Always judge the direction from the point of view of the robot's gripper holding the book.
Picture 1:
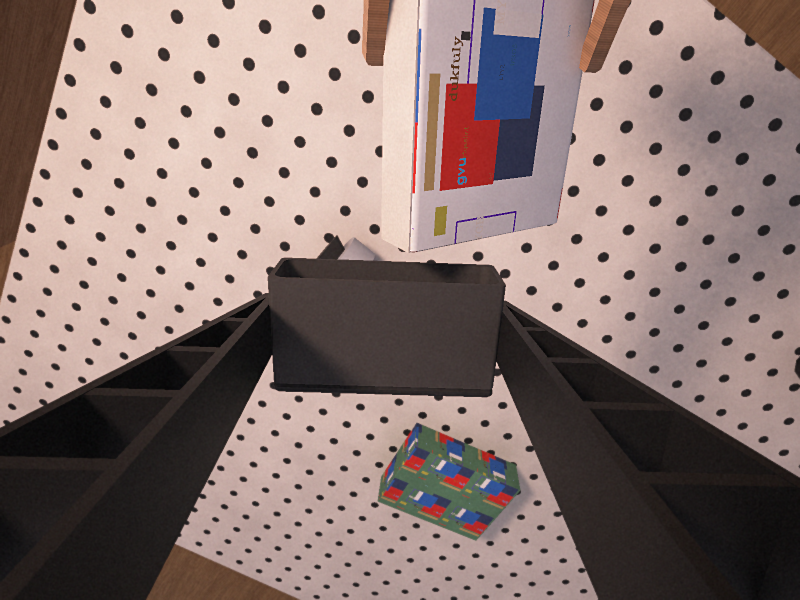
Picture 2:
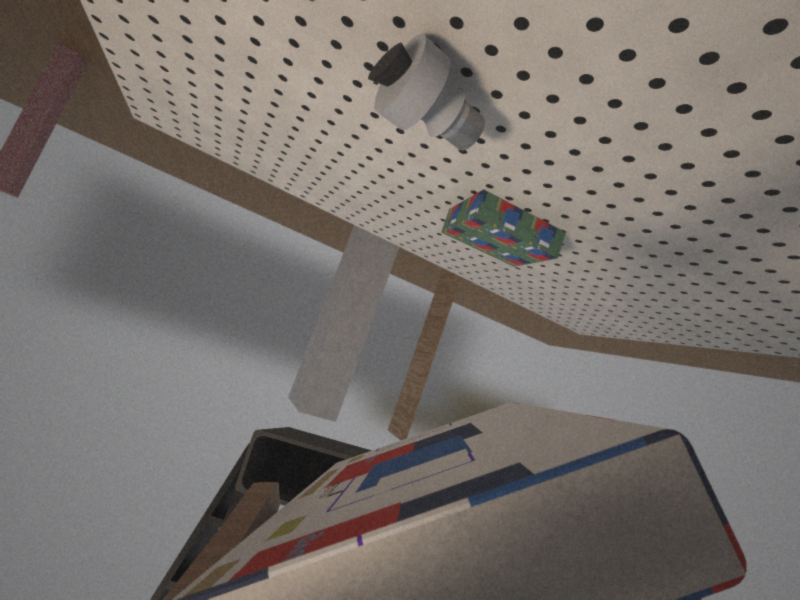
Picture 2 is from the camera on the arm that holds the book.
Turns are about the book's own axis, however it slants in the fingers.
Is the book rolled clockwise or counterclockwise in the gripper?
counterclockwise
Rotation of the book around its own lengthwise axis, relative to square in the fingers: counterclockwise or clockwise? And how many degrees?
19° counterclockwise
